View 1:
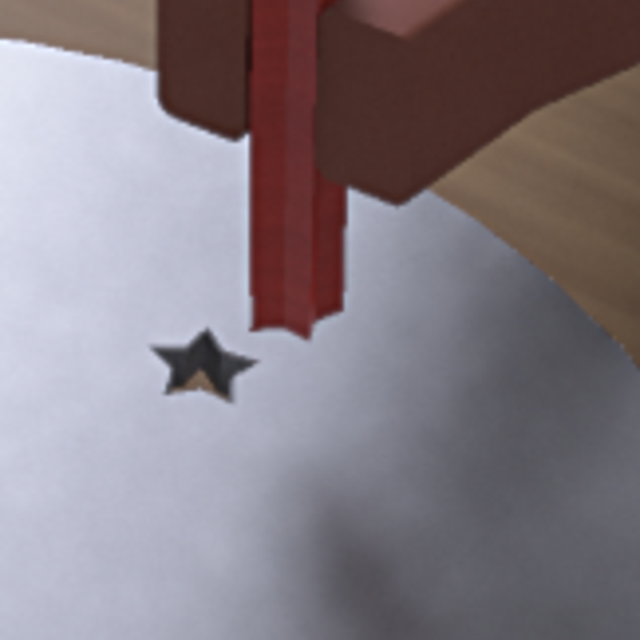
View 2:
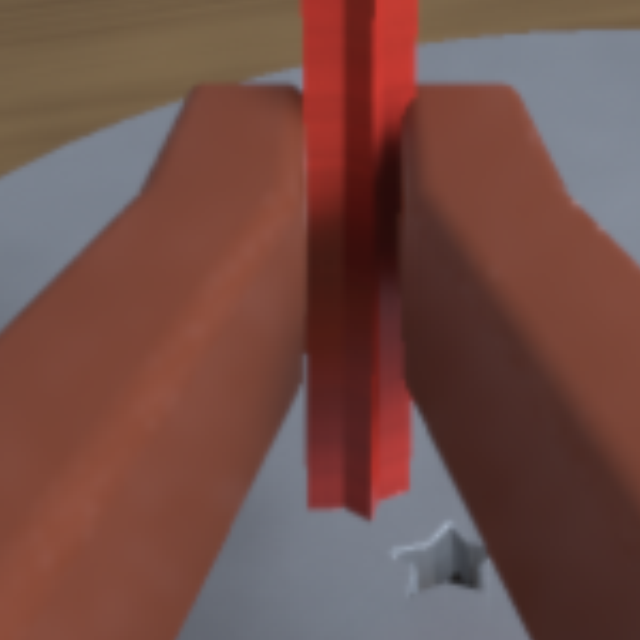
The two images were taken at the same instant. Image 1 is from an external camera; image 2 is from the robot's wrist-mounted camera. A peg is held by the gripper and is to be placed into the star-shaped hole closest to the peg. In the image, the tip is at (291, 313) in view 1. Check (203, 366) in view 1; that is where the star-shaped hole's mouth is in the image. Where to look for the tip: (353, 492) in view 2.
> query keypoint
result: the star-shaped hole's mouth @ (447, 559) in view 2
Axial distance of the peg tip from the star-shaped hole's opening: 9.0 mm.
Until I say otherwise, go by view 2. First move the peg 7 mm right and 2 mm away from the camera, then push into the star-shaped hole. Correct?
No. Swing the peg's tail end 8° left, pivoting on its tip. Turn it 13° counterclockwise, as seen from its tail end. Then make that move, and push it straight in.
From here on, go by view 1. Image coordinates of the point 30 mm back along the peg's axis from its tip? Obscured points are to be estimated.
(296, 21)
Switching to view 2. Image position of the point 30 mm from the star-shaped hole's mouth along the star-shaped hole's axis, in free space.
(401, 234)
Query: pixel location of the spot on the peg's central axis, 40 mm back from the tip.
(354, 16)
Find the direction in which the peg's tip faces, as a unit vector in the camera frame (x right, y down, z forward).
[-0.01, 0.93, 0.37]
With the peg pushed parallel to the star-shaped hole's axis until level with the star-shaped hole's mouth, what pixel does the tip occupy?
(368, 585)
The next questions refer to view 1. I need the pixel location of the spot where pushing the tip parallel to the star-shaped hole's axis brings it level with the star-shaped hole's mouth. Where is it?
(278, 388)
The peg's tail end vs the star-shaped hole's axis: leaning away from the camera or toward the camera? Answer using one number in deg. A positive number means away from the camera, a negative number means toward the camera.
4
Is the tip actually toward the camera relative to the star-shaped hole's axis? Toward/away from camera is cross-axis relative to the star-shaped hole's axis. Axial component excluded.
yes
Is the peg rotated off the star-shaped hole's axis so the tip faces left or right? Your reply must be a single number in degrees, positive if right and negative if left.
7
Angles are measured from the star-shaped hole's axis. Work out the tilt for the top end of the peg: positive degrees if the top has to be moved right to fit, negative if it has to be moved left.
+7°
